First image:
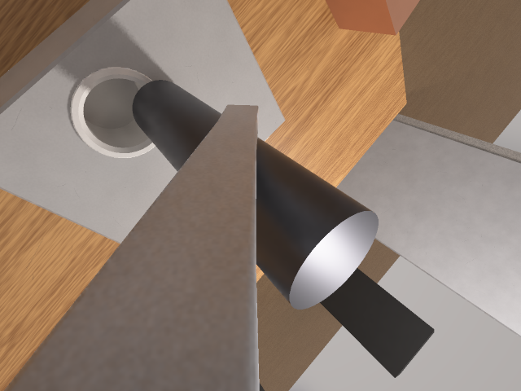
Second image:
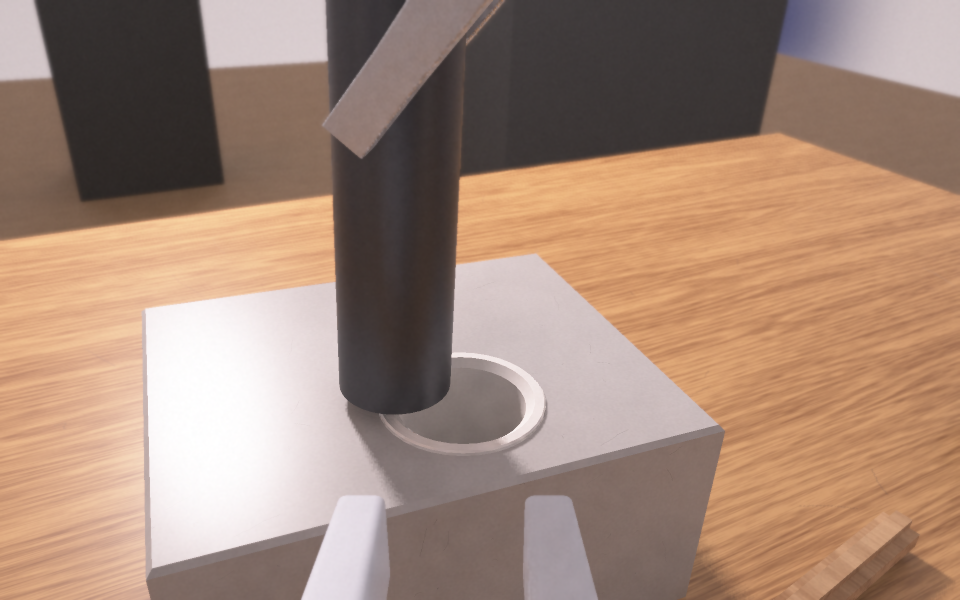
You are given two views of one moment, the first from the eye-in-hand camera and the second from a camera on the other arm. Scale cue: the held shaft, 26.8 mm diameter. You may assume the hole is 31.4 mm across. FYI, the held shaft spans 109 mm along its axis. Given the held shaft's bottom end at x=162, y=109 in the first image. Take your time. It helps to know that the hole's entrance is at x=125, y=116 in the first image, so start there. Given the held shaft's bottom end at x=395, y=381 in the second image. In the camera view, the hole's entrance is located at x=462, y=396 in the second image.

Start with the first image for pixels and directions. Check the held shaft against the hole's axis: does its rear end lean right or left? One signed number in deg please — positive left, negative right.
1

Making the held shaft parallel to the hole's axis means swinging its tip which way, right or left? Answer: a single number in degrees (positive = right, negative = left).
-1

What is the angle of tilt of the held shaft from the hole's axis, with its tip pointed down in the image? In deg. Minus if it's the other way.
-1
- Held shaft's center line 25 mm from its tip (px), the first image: x=183, y=128
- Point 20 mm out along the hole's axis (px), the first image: x=138, y=131
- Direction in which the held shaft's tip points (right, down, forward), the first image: [-0.58, -0.50, 0.64]
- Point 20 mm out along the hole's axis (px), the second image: x=464, y=325
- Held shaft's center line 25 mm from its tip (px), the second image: x=395, y=290
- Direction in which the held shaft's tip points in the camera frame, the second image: [-0.06, 0.88, 0.46]
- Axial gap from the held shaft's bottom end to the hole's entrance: 0.002 m
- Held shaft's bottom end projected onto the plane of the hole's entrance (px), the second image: x=395, y=389
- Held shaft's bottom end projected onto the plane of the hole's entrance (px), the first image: x=160, y=108

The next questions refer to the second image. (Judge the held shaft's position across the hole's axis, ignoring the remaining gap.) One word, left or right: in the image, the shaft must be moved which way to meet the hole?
right

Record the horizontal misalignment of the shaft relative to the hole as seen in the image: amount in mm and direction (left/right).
16 mm left
